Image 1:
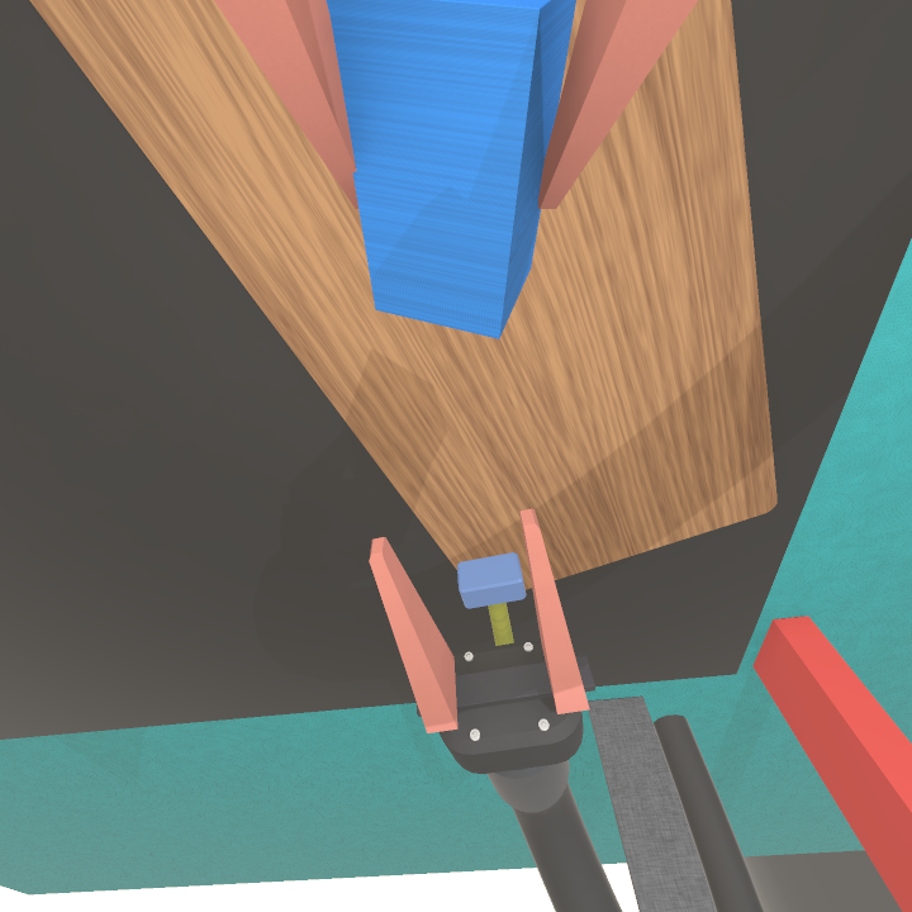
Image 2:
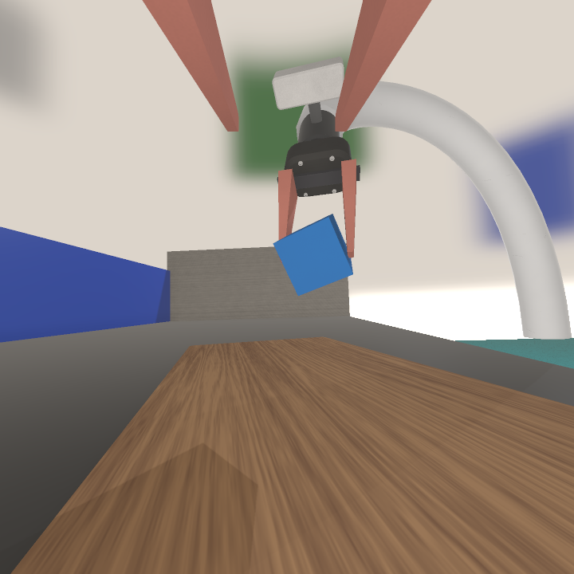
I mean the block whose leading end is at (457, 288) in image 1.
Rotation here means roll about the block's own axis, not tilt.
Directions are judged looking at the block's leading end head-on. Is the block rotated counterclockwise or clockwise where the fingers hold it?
Counterclockwise
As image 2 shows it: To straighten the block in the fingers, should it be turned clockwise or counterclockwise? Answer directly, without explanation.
Clockwise
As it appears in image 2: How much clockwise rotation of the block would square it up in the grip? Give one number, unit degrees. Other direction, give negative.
19
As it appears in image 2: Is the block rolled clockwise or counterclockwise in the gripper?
Counterclockwise
